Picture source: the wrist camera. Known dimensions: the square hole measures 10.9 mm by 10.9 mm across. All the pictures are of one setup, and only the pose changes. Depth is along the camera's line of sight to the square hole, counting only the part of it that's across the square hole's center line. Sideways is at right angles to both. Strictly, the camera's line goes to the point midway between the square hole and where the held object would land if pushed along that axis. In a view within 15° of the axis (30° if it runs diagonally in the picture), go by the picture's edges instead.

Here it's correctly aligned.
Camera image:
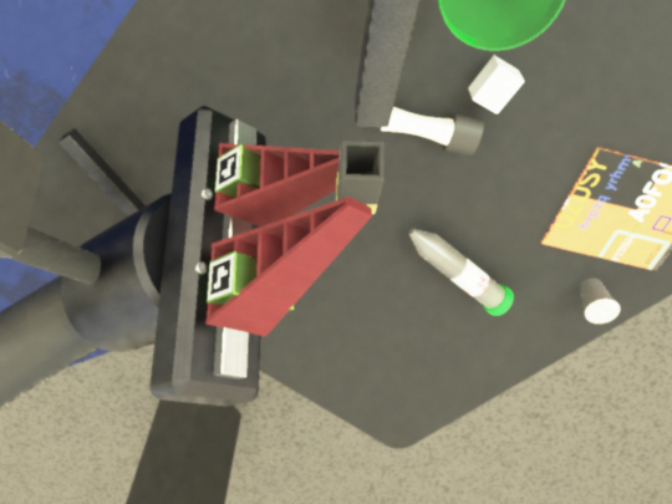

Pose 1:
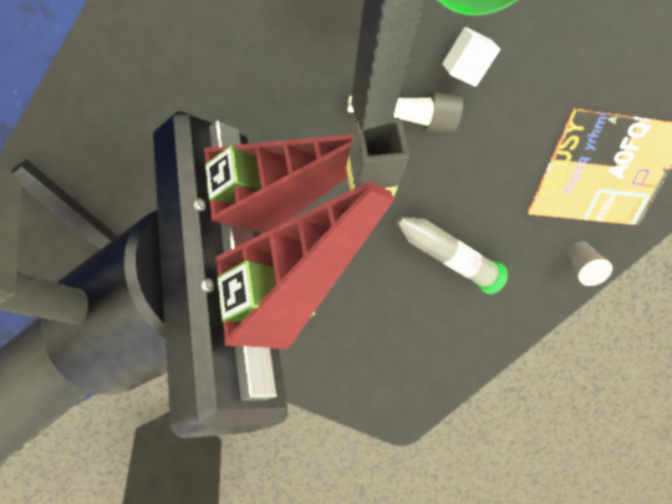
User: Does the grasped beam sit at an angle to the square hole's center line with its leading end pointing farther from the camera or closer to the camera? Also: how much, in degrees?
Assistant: Farther, 2 deg
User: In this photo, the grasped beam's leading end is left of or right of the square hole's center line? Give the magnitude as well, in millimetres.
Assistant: Left, 5.1 mm

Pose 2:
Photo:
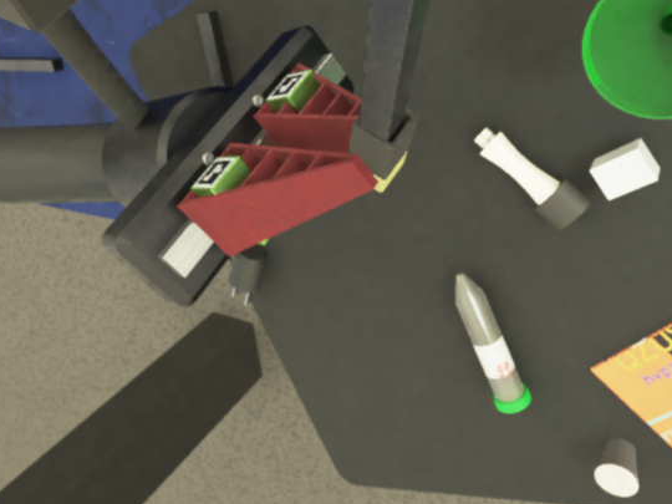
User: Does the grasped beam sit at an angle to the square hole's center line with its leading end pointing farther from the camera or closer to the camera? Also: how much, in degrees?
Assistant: Closer, 1 deg
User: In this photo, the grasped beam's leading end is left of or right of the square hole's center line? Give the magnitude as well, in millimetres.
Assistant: Left, 1.2 mm

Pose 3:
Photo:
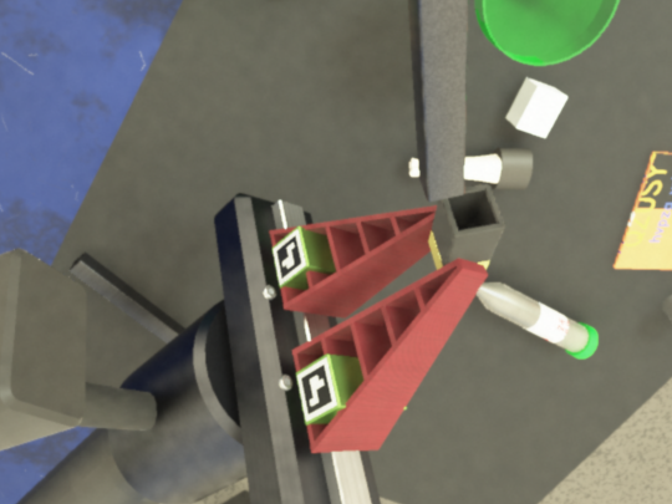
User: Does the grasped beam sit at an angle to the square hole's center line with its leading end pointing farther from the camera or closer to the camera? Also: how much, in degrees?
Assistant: Closer, 8 deg
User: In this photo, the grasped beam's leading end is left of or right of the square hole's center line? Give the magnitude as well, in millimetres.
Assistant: Left, 9.6 mm

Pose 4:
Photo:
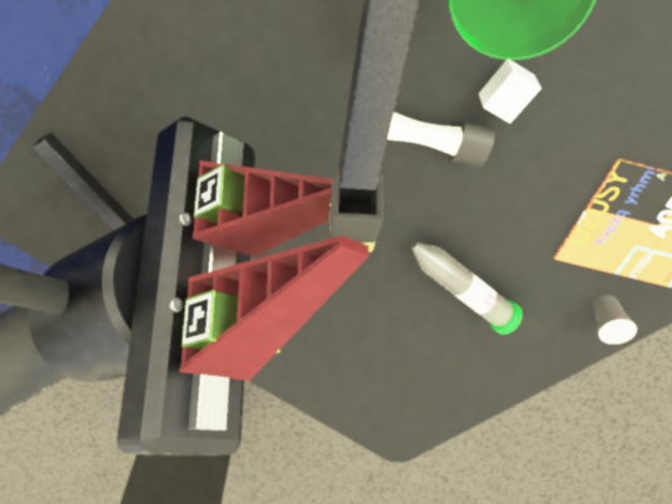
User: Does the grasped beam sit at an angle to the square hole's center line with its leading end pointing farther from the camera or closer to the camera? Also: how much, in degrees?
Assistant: Closer, 17 deg
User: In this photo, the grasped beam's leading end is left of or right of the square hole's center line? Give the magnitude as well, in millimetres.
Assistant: Left, 1.3 mm

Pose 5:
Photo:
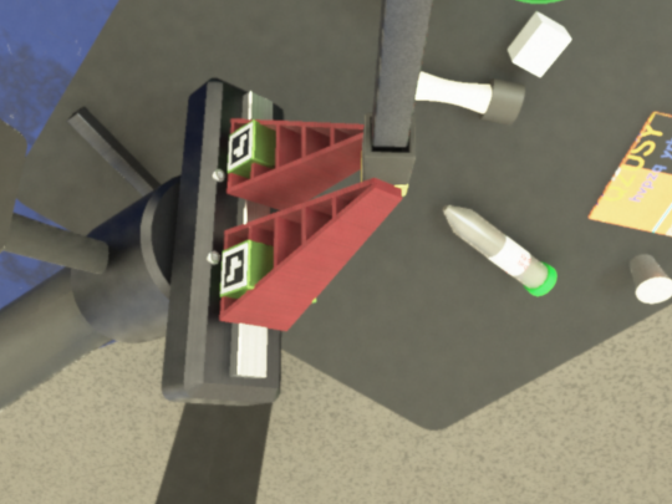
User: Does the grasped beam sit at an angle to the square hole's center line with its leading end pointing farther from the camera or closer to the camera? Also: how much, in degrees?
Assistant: Closer, 7 deg
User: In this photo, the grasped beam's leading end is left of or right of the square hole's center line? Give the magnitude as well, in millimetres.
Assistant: Left, 0.4 mm

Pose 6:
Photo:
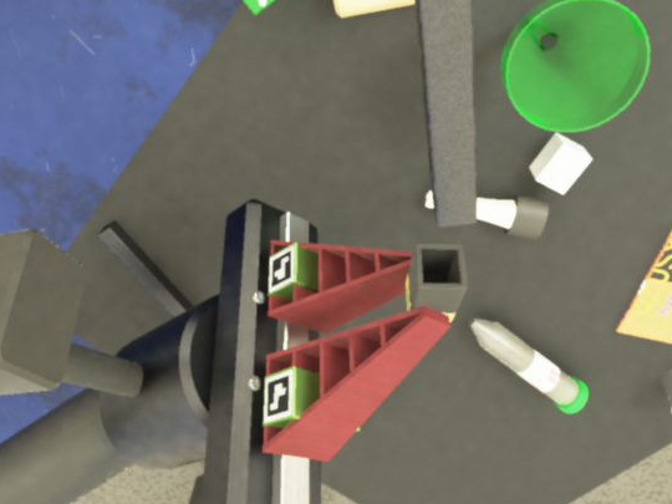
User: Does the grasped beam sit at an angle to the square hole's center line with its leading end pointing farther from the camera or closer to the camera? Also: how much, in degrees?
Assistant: Closer, 14 deg
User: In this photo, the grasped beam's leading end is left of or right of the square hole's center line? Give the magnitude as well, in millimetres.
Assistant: Left, 1.1 mm

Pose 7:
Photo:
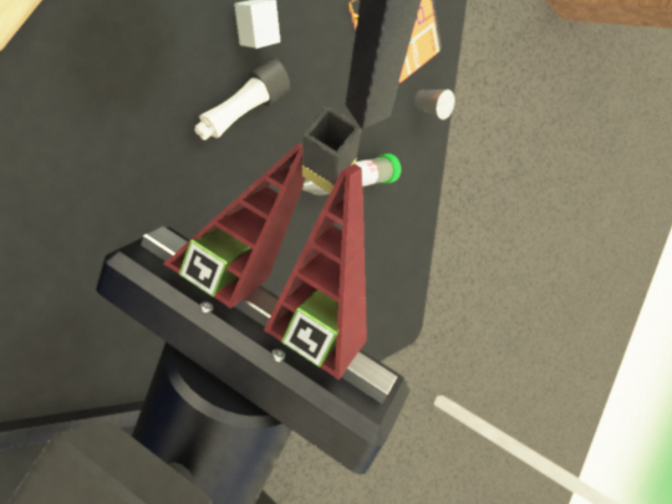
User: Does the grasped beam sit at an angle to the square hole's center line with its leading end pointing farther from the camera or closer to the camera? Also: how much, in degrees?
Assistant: 0 deg
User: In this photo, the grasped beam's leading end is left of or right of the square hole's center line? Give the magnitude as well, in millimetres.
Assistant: Right, 9.9 mm
